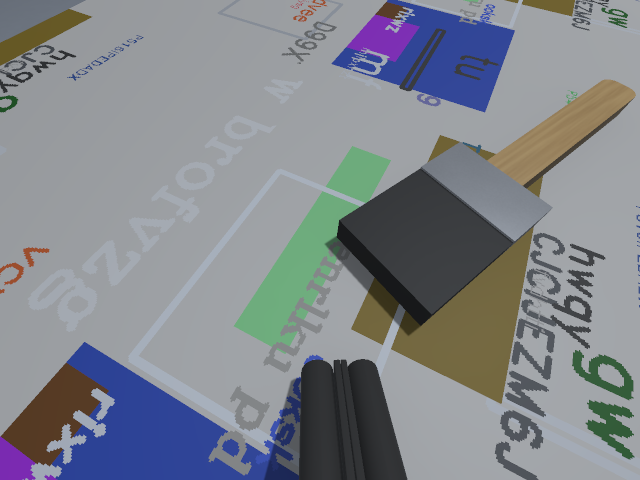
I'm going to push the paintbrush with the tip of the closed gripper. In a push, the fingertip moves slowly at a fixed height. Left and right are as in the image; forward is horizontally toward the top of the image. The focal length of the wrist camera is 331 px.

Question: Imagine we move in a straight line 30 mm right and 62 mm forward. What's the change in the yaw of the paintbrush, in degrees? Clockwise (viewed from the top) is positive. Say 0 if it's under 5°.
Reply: 7

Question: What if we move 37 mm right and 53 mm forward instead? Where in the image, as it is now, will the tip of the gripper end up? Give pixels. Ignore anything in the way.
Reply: [427, 233]

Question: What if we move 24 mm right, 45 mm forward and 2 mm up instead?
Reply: [398, 248]

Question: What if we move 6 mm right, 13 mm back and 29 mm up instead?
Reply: [383, 417]
